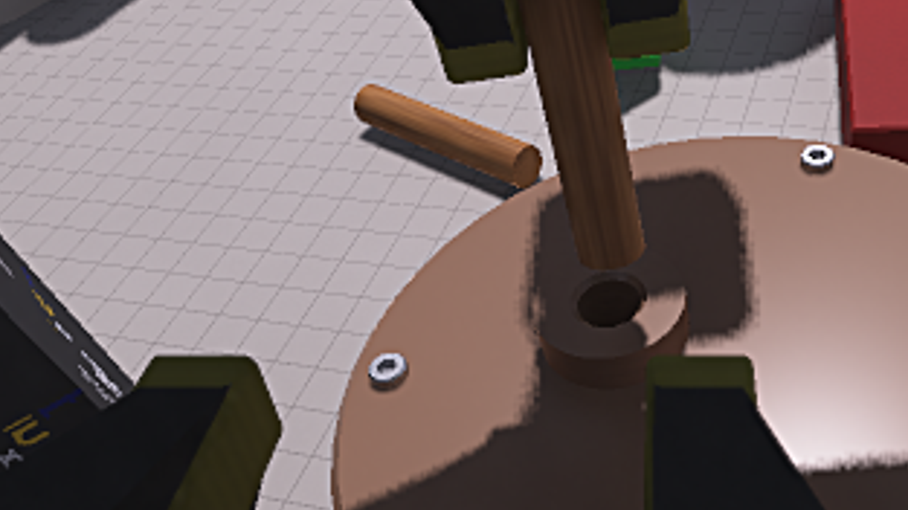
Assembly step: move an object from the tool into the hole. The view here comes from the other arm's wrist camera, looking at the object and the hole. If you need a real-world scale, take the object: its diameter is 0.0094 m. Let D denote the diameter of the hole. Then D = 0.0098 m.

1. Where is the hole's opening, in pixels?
[608, 298]

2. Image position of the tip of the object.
[611, 251]

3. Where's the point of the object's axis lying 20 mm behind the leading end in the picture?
[583, 116]

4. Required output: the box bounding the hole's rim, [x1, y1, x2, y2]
[576, 275, 640, 323]

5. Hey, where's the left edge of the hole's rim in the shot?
[576, 305]

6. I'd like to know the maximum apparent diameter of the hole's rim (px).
65

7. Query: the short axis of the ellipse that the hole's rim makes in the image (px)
46

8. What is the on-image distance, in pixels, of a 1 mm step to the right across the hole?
6.6

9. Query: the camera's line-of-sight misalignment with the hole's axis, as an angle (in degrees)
44

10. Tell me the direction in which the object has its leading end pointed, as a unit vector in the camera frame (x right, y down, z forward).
[0.14, 0.76, 0.63]

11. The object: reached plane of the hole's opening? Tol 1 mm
no

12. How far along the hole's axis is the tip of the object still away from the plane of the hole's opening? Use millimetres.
12 mm

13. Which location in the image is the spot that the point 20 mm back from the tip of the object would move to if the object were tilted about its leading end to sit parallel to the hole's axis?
[586, 131]

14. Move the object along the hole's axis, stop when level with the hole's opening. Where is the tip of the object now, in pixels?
[623, 310]

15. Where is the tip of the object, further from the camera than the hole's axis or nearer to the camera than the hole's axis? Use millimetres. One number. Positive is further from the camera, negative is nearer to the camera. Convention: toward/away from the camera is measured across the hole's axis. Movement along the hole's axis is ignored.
-3

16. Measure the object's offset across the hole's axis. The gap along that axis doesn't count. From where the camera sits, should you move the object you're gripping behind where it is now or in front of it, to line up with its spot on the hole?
Behind

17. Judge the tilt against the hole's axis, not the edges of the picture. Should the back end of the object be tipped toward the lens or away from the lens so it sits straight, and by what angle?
Toward the lens, 11°
